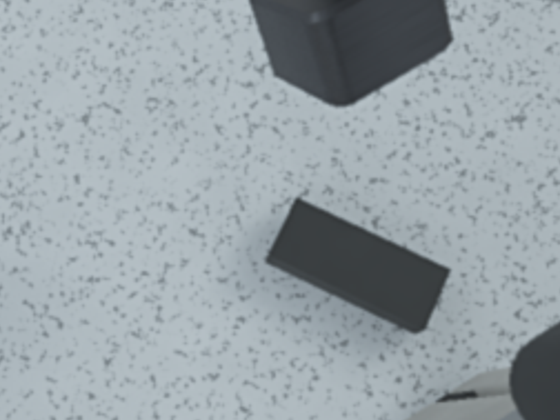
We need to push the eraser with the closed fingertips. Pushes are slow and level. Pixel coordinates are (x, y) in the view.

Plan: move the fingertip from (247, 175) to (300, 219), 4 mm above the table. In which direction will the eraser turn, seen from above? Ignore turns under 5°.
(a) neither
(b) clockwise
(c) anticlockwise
a
